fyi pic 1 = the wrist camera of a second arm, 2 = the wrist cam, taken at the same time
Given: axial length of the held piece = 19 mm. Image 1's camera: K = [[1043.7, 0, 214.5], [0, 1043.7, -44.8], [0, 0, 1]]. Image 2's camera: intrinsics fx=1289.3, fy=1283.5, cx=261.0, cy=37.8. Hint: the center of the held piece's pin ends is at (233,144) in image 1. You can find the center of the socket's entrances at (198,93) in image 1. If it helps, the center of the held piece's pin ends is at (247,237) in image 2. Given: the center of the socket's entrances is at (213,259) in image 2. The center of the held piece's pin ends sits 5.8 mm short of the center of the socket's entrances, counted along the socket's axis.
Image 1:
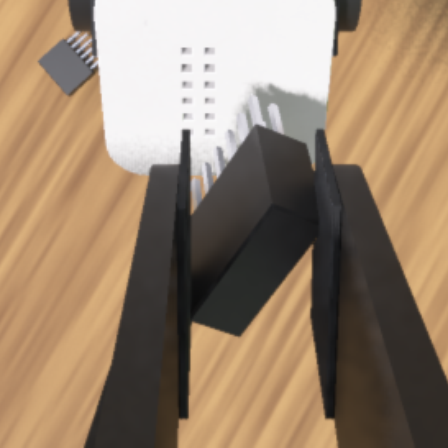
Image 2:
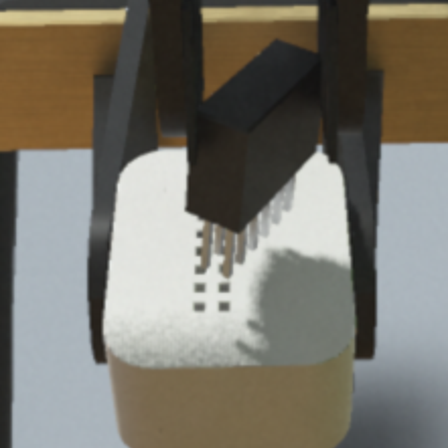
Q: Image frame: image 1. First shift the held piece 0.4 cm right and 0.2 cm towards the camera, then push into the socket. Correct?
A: No. That move goes the wrong way. Tilt the held piece's back end 5.5° left and 8.0° away from the camera, pivoting on its leading end. Roll it 30.0° counterclockwise, as seen from its back end. Move the held piece 0.4 cm left and 0.2 cm towards the camera. Then guide it straight in.
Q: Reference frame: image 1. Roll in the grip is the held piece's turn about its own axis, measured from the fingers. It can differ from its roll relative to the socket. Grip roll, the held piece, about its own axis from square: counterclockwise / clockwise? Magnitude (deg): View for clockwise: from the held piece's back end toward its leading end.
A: 29.7° clockwise
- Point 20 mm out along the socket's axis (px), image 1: (196,237)
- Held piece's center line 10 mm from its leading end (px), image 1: (244,207)
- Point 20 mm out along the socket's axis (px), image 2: (205,123)
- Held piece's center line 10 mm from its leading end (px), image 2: (255,159)
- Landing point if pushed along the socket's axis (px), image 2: (248,274)
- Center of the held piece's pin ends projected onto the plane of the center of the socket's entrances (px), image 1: (232,106)
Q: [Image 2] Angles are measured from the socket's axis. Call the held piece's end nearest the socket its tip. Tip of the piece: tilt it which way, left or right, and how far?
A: 5.8° to the right
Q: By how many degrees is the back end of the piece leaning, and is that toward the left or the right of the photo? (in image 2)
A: 5.8°, toward the right.
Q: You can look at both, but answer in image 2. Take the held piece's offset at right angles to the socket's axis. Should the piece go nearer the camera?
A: No
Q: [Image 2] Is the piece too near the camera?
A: Yes
